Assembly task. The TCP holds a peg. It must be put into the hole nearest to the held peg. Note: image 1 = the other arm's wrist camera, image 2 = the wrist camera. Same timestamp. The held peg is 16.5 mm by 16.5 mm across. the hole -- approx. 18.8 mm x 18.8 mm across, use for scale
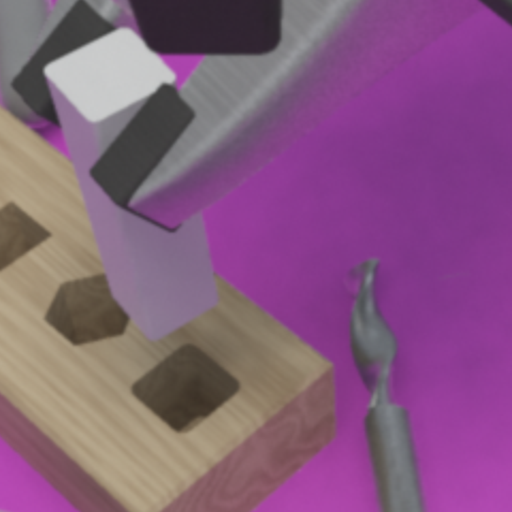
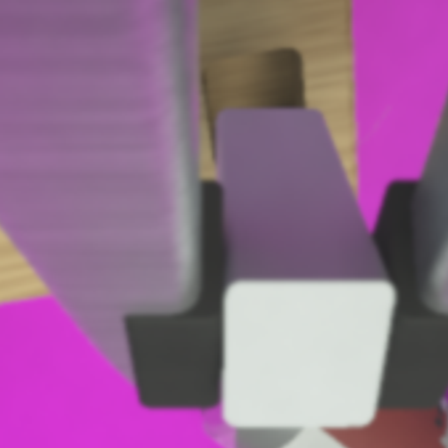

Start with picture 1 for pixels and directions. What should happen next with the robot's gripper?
Turn the peg 9° counterclockwise, as seen from its rear end. Then guide it straight in.
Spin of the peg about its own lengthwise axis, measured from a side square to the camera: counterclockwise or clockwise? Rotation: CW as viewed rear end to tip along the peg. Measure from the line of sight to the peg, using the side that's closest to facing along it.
Counterclockwise
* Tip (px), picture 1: x=165, y=296
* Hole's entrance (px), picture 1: x=185, y=387
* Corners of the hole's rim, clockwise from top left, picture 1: x=125, y=389, x=188, y=339, x=245, y=386, x=182, y=438
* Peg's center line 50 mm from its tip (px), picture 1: x=121, y=120
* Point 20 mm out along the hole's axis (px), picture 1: x=175, y=333
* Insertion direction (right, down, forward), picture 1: [0.00, 0.61, 0.79]
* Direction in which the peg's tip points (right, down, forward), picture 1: [0.03, 0.58, 0.81]
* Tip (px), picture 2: x=267, y=167
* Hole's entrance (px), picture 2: x=256, y=111
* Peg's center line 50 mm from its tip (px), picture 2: x=295, y=311
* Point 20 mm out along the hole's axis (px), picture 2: x=261, y=139
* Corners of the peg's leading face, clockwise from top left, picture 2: x=216, y=109, x=325, y=108, x=314, y=220, x=215, y=220
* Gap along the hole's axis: 33 mm
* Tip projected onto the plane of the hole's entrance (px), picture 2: x=257, y=117
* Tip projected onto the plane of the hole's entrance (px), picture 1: x=183, y=390
